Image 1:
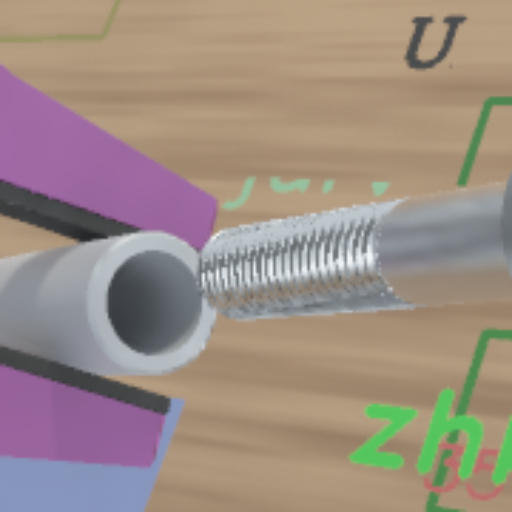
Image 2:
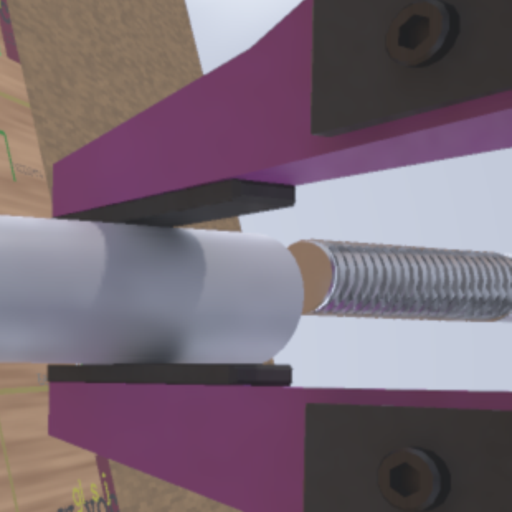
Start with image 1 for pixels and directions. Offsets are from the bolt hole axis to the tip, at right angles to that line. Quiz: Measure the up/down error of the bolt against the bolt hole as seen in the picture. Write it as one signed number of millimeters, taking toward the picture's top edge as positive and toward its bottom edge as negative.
+2 mm
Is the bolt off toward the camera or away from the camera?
away from the camera
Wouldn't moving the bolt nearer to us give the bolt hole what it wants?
Yes
